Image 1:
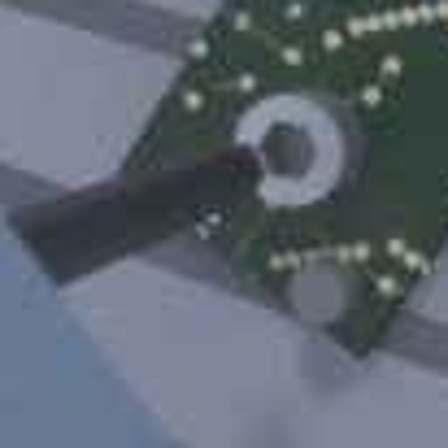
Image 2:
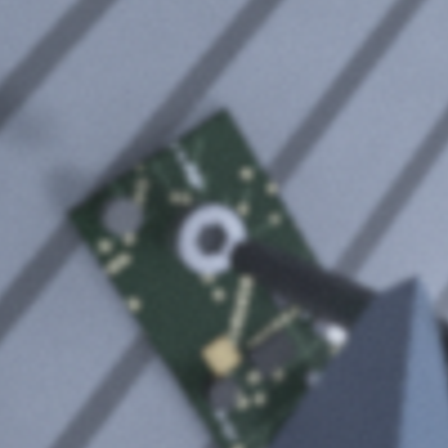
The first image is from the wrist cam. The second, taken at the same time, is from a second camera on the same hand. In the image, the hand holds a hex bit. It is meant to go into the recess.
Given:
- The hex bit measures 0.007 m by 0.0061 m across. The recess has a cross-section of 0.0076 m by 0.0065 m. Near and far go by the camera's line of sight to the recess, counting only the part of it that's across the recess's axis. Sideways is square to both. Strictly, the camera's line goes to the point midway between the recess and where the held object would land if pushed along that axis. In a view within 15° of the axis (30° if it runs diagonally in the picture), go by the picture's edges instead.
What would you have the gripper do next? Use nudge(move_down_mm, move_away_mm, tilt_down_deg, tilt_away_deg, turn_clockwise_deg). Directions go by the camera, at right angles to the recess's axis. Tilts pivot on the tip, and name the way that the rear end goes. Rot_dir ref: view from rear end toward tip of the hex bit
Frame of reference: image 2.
nudge(0.0, -0.1, 0, 0, 0)
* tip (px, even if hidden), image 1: (236, 170)
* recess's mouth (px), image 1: (287, 150)
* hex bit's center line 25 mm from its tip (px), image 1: (149, 204)
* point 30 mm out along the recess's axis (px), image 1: (199, 185)
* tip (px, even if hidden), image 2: (243, 255)
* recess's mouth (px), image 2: (212, 239)
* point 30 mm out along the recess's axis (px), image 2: (264, 264)
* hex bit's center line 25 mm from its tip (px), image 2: (294, 279)
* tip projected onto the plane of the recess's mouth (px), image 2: (212, 240)
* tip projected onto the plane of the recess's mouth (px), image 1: (288, 149)
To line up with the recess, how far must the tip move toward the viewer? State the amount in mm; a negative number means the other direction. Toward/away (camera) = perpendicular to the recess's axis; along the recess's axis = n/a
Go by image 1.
0
